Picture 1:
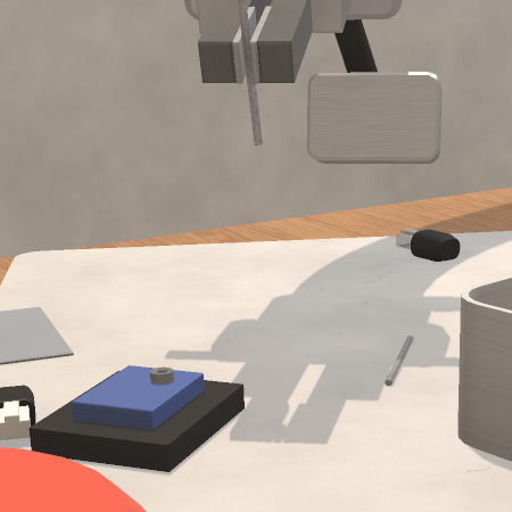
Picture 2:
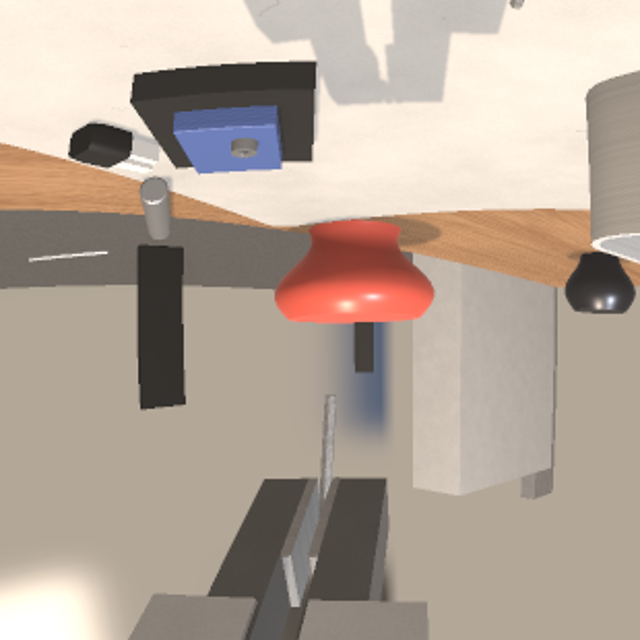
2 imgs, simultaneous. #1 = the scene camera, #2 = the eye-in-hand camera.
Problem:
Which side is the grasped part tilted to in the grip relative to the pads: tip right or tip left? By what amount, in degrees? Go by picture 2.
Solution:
Right, 5°

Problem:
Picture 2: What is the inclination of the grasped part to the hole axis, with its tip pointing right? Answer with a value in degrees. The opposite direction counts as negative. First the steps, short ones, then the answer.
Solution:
Tip at (331, 395)
20 mm back along its center line: (326, 474)
If it were straight, that would be at (333, 474)
The difference has a component of 6.8 px left
At about 3.91 px/mm, that's 6.8 / 3.91 = 1.7 mm
Its rear end leans asin(1.7 / 20) = 5° that way, so its tip points right
Final answer: 5

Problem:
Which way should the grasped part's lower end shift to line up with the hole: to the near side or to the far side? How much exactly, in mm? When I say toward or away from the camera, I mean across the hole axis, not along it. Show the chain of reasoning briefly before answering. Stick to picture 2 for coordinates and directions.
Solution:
Picture 2: tip at (331, 395), hole at (243, 153)
Picture 1: tip at (258, 144), hole at (161, 370)
Let g be the gap along the axis, d the offset away from picture 2's camera, and s the offset to the right in picture 2
s ≈ 24.7 mm
In picture 2 it looks 58.2 mm out along the axis: 0.94 g + 0.35 d - 0.02 s = 58.2
In picture 1 it looks 77.2 mm out along the axis: 0.95 g - 0.27 d - 0.16 s = 77.2
Solving: g = 75.5 mm, d = -35.0 mm
Final answer: Far side, 35.0 mm

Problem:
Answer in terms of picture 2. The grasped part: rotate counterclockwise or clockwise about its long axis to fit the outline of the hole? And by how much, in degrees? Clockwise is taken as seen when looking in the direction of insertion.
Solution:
Can't tell exactly from this view: probably between 27° clockwise and 25° counterclockwise. A closer look or another angle would help.
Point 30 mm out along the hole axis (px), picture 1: (156, 289)
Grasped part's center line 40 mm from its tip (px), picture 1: (244, 26)
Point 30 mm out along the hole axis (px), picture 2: (240, 244)
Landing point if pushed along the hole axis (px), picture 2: (334, 108)
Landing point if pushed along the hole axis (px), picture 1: (265, 350)
